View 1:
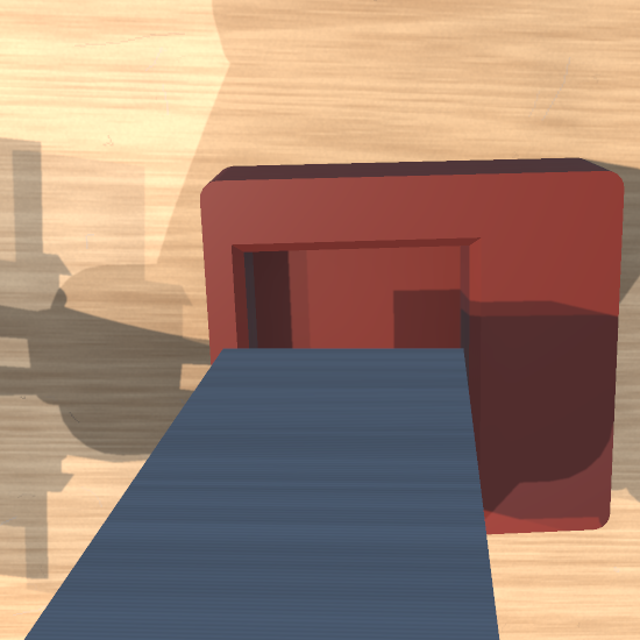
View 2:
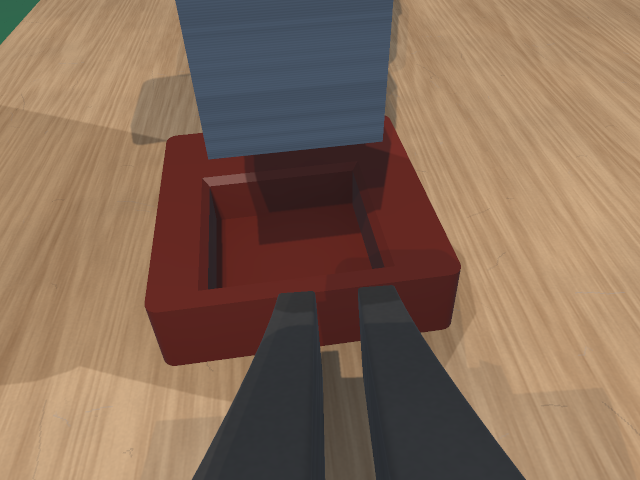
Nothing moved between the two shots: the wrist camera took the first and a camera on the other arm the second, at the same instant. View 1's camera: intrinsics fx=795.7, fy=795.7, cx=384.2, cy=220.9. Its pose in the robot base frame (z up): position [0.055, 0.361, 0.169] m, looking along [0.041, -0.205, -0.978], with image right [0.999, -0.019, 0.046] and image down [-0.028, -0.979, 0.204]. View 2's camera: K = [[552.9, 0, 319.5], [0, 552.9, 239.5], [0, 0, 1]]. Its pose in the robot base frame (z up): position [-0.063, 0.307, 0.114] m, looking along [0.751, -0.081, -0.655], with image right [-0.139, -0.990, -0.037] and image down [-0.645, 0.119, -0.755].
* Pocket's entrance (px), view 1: [360, 359]
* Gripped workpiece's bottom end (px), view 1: [345, 458]
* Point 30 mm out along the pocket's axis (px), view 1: [363, 428]
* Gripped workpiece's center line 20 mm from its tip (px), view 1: [330, 534]
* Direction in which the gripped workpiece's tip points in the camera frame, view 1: [0.05, -0.21, 0.98]
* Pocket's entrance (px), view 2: [288, 217]
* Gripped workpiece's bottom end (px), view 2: [287, 103]
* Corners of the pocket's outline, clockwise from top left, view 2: [208, 180], [352, 165], [385, 261], [206, 283]
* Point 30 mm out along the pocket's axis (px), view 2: [278, 118]
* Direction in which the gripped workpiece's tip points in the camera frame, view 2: [0.02, 0.69, 0.72]
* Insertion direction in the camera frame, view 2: [0.04, 0.75, 0.65]
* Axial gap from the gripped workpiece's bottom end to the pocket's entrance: 35.2 mm
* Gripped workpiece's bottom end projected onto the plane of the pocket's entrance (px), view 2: [297, 222]
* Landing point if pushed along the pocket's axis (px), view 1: [346, 370]

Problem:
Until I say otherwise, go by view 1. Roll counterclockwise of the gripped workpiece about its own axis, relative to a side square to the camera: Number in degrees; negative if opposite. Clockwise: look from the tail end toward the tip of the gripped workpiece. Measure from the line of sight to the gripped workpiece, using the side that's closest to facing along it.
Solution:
11.9

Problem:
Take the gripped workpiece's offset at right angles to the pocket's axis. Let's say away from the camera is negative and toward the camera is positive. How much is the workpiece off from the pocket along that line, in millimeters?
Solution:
-2.3 mm

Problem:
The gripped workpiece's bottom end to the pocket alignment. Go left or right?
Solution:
Right

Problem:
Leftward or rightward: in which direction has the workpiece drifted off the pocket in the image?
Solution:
Leftward

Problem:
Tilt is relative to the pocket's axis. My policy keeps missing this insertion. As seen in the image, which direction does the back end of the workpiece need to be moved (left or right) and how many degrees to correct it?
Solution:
Right, 5.6 degrees

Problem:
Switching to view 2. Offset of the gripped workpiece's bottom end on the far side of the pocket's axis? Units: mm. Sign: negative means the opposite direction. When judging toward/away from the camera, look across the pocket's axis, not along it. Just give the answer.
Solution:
-2.7

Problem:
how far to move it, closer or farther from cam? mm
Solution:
farther, 2.7 mm

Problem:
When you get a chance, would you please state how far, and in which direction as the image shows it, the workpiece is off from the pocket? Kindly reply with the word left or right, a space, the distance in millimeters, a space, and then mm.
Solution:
right 2.4 mm

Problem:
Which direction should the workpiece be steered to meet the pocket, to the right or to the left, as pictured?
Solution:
It should be steered to the left.
